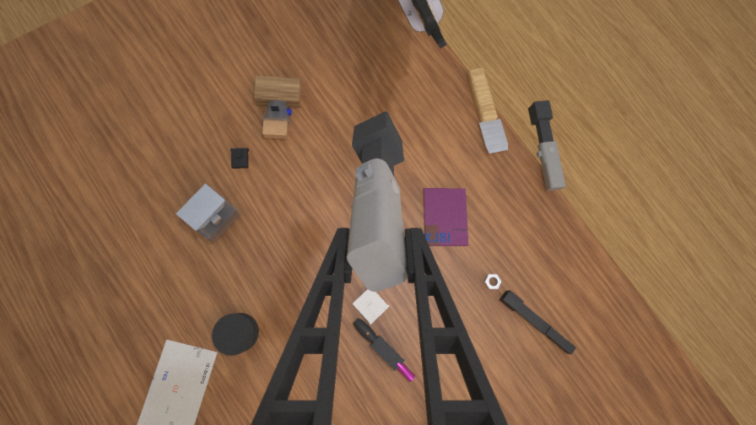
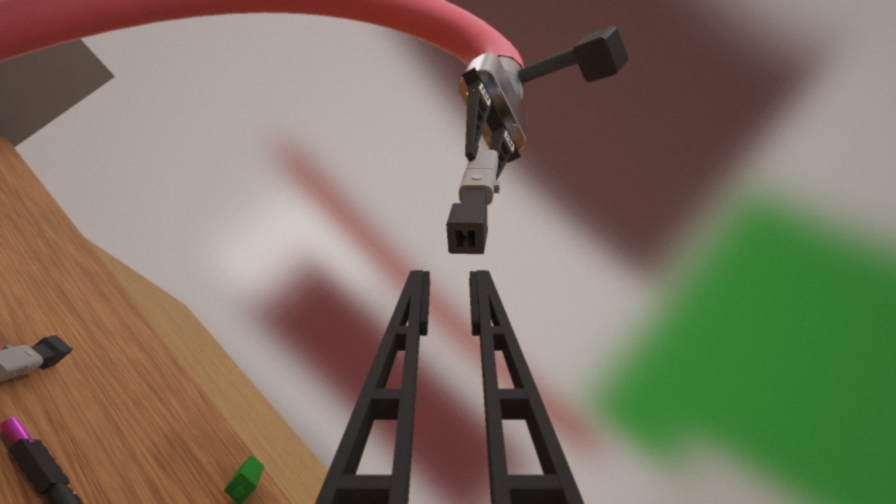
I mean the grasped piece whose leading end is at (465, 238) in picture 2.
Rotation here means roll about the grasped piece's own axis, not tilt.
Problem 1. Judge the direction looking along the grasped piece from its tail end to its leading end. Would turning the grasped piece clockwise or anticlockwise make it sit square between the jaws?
clockwise

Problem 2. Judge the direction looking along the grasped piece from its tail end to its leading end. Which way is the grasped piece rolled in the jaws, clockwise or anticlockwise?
anticlockwise
